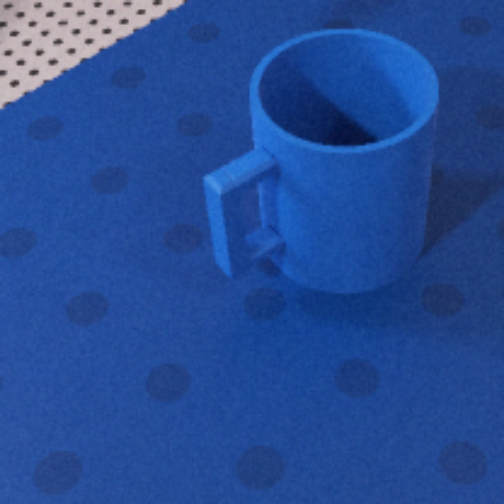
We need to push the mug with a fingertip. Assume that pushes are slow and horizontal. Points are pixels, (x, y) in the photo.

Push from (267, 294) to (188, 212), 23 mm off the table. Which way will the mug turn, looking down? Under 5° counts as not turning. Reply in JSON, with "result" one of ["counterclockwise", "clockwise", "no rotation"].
{"result": "clockwise"}
